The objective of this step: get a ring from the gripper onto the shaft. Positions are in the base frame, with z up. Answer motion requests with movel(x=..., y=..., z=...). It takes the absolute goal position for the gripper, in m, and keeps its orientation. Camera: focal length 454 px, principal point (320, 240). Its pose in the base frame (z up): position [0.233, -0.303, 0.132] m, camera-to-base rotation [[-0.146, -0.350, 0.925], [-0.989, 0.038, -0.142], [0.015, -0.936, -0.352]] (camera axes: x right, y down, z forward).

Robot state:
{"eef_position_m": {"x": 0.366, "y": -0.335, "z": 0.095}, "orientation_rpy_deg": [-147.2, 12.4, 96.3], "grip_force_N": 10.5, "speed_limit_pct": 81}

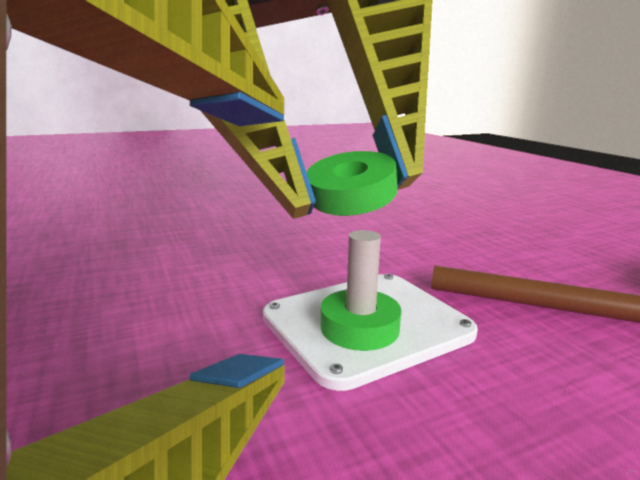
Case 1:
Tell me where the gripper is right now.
{"x": 0.366, "y": -0.335, "z": 0.095}

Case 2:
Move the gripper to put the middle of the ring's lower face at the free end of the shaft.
movel(x=0.365, y=-0.339, z=0.081)

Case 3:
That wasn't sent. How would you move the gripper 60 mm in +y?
movel(x=0.366, y=-0.275, z=0.095)
